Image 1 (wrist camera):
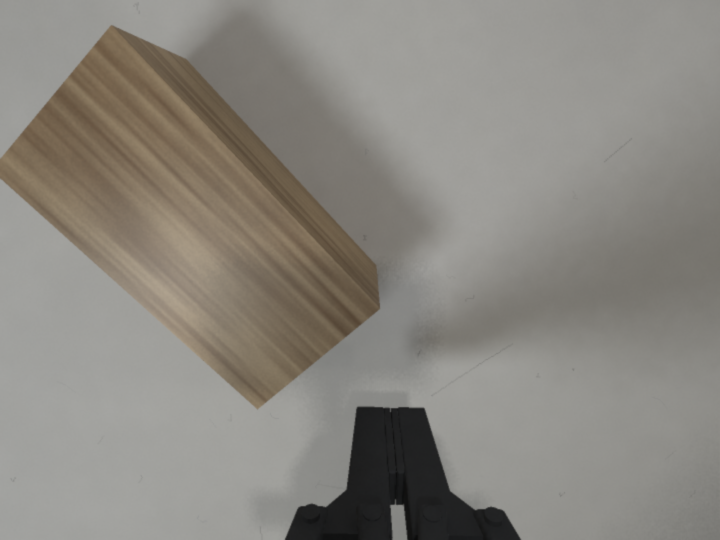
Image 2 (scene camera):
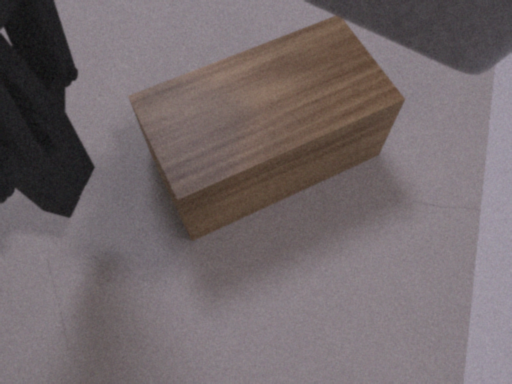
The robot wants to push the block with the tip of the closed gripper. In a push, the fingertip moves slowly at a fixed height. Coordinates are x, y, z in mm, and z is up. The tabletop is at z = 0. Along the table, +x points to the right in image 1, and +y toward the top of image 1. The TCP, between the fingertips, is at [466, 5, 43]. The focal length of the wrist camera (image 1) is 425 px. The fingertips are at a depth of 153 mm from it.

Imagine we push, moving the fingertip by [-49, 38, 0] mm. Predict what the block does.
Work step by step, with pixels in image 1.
The push goes from [390, 421] to [245, 322].
In image 1, it goes mostly left.
The center of mass is at [220, 226]. Projected to the push's height, it's at [200, 238].
The push's line passes below the center of mass.
Pushing left, below the center of mass, turns it clockwise.
Answer: It slides, and turns clockwise by about 15° (seen from above).
